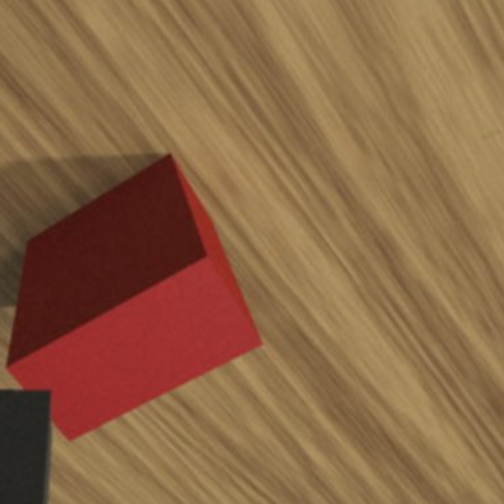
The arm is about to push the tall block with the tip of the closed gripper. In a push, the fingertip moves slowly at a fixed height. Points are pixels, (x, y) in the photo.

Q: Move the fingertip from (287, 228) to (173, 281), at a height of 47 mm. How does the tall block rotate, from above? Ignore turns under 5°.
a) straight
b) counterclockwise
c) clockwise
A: a
